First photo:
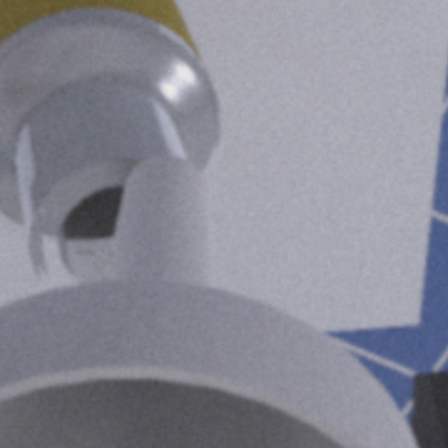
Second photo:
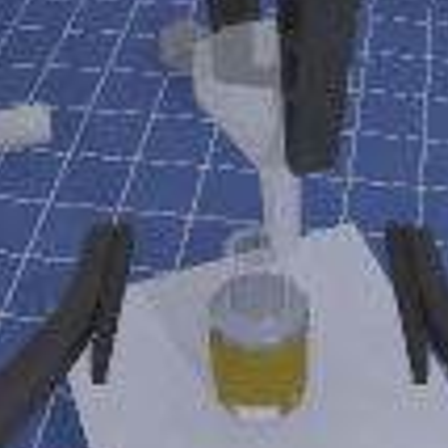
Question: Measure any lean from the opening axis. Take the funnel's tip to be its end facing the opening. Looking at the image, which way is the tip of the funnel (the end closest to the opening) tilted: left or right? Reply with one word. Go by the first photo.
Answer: right
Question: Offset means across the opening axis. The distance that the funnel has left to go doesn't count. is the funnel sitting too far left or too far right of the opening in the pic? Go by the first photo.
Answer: too far right
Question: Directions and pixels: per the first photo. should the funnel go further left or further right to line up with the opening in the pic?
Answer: further left
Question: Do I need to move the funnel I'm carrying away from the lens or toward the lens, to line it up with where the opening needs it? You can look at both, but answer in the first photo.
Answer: I need to move it away from the lens.
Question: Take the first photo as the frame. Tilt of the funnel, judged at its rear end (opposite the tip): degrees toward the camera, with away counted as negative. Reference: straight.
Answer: 4°
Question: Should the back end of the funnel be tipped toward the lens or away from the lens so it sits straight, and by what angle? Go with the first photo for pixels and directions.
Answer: Away from the lens, 4°
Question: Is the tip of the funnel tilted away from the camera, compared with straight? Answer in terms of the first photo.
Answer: Yes
